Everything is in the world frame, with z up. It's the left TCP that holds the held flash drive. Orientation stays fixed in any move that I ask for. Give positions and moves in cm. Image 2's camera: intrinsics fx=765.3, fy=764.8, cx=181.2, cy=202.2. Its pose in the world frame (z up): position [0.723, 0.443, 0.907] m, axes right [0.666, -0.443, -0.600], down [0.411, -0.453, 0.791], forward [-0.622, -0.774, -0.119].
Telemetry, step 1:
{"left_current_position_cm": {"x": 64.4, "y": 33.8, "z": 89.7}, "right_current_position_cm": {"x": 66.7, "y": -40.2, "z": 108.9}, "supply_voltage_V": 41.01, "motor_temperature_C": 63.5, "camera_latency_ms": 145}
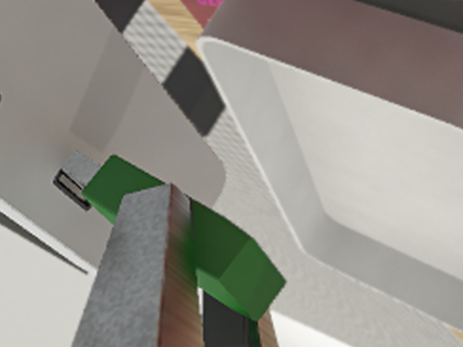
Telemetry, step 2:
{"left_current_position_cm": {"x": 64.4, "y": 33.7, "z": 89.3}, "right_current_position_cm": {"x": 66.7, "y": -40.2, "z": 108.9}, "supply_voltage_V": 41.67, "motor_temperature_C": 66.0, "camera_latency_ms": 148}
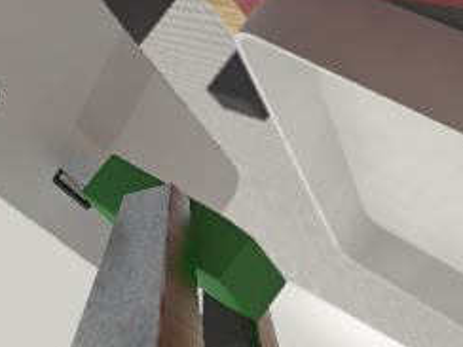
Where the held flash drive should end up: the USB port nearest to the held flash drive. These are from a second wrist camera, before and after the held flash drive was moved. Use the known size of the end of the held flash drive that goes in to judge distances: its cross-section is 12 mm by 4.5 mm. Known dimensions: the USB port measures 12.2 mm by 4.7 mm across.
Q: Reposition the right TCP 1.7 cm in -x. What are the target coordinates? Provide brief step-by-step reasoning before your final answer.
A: Now at {"x": 66.7, "y": -40.2, "z": 108.9}
Move by {"x": -1.7, "y": 0.0, "z": 0.0}
x: 66.7 - 1.7 = 65.0
y: -40.2 + 0.0 = -40.2
z: 108.9 + 0.0 = 108.9
Final answer: {"x": 65.0, "y": -40.2, "z": 108.9}
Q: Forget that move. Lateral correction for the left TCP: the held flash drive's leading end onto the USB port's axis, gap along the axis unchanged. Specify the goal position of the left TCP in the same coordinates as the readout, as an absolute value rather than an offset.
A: {"x": 64.4, "y": 33.4, "z": 89.5}
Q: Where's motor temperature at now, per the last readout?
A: 66.0 C
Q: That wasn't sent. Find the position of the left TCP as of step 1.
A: {"x": 64.4, "y": 33.8, "z": 89.7}
